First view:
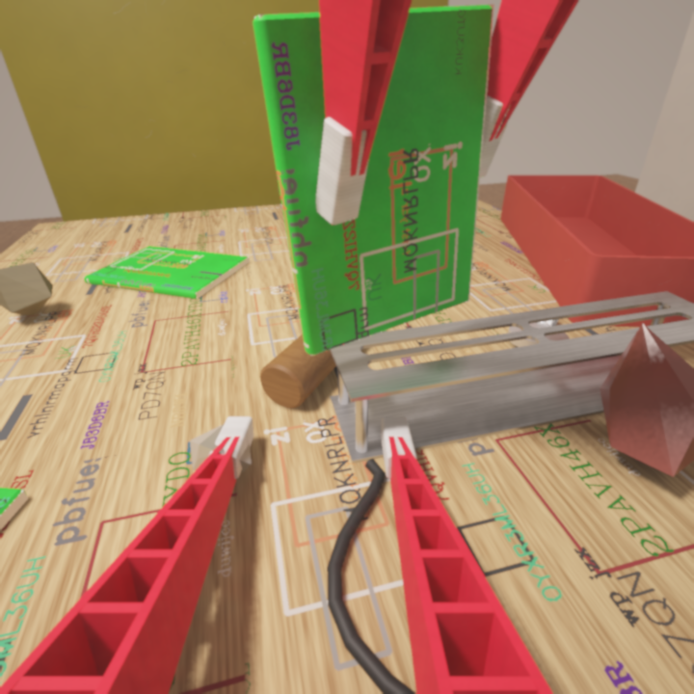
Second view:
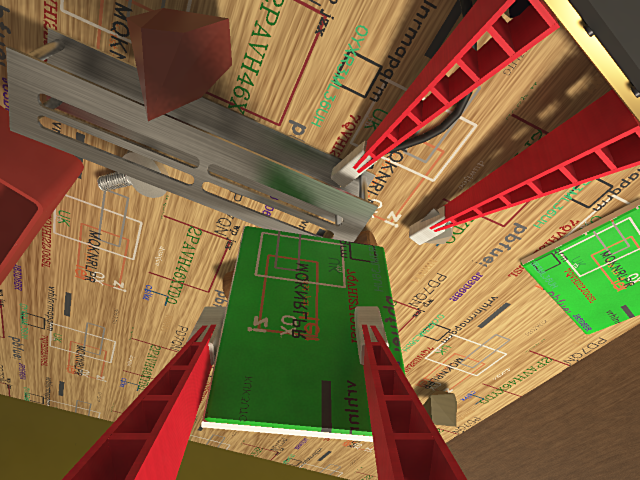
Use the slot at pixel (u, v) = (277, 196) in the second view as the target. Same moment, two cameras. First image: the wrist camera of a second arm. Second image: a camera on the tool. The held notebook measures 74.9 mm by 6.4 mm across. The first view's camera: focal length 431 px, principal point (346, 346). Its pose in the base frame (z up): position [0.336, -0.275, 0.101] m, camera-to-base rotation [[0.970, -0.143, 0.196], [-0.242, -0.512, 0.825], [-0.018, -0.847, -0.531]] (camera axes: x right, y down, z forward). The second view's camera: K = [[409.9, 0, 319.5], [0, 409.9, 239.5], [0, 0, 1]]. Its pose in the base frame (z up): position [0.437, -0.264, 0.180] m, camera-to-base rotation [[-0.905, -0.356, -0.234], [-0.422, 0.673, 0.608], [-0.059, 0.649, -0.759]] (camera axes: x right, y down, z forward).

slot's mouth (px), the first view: (456, 351)
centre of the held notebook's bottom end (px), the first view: (392, 324)
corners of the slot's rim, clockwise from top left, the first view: (367, 360), (530, 335), (540, 343), (372, 370)
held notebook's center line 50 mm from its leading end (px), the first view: (388, 196)
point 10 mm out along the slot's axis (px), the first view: (459, 330)
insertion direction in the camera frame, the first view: [0.02, 0.85, 0.53]
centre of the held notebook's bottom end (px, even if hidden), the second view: (315, 239)
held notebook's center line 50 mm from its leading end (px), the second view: (314, 316)
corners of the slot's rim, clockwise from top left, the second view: (210, 162), (344, 218), (338, 227), (207, 174)
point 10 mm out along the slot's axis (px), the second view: (275, 208)
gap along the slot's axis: 12.8 mm
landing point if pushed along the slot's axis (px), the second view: (316, 224)
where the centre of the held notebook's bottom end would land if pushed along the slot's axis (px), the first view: (391, 351)
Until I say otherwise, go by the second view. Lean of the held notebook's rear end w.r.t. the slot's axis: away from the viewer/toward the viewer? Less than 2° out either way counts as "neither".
neither
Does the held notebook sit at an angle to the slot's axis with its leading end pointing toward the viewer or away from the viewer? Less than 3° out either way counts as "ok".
ok
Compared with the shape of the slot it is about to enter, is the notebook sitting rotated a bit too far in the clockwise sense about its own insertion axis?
No
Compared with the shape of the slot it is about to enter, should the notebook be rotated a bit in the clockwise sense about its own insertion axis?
Yes
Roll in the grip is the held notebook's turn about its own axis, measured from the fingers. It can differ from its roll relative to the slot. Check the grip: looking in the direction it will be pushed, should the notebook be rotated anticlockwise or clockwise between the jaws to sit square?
It should be rotated anticlockwise between the jaws.
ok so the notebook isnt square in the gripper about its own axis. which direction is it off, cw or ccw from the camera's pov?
cw
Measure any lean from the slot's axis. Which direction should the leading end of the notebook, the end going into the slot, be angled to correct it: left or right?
right
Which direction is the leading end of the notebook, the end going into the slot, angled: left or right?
left
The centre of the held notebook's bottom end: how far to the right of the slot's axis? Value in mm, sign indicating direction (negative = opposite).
23.0
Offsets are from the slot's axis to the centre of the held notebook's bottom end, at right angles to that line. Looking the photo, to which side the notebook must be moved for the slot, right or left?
Left
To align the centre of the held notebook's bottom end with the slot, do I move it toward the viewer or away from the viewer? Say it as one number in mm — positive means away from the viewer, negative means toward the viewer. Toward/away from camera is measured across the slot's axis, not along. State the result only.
-13.9
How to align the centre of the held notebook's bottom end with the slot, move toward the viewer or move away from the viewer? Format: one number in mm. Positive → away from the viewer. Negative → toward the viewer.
-13.9
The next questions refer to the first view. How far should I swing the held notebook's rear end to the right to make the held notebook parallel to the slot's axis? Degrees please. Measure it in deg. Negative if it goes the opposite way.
3
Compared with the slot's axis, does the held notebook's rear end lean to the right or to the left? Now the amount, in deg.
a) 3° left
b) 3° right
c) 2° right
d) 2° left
a
